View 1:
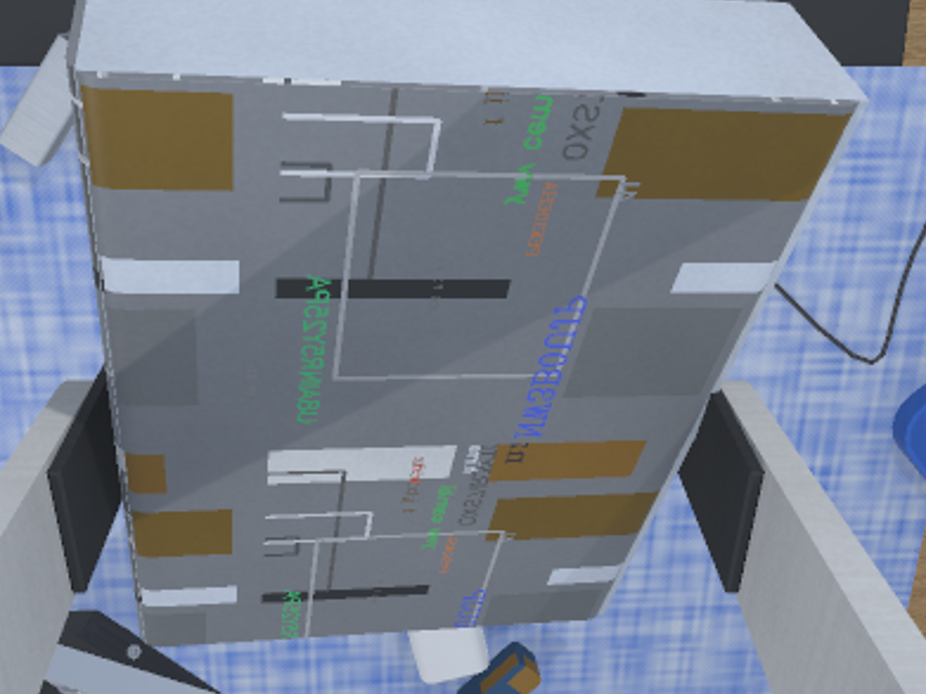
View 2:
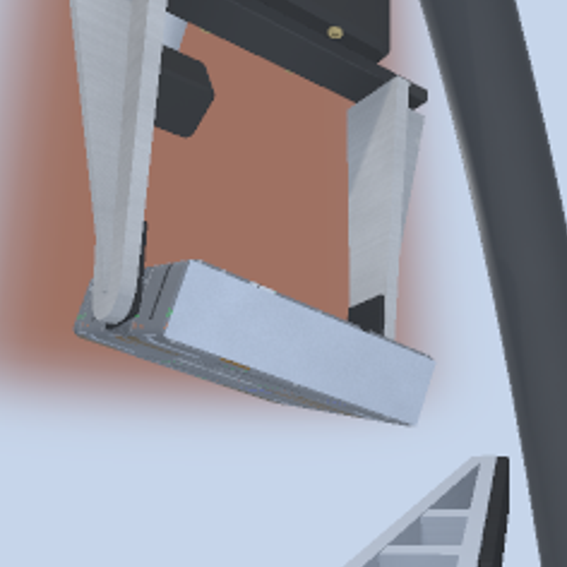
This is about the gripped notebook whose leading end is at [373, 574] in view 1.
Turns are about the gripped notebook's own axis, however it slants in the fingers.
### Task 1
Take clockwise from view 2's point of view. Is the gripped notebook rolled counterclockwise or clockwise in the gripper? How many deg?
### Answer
8° clockwise

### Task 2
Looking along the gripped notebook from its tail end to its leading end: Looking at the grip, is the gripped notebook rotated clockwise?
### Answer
no
